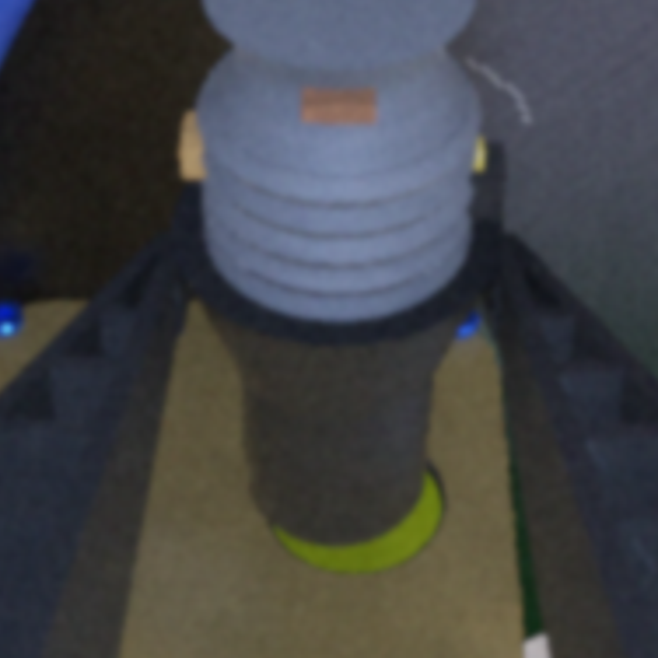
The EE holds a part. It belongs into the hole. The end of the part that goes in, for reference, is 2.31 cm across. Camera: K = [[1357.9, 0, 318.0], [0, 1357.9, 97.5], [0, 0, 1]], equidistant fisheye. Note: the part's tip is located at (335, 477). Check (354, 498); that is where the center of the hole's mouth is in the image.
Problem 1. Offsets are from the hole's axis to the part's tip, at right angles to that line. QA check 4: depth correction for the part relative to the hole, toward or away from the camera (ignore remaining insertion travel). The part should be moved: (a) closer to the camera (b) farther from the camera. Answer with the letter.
b

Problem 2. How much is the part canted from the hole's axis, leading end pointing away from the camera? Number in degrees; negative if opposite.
0
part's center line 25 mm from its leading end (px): (337, 349)
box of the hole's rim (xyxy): [267, 431, 441, 570]
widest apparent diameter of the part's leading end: 169 px
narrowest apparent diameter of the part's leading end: 133 px
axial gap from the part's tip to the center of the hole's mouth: 8 mm
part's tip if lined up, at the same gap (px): (354, 464)
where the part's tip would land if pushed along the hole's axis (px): (336, 512)
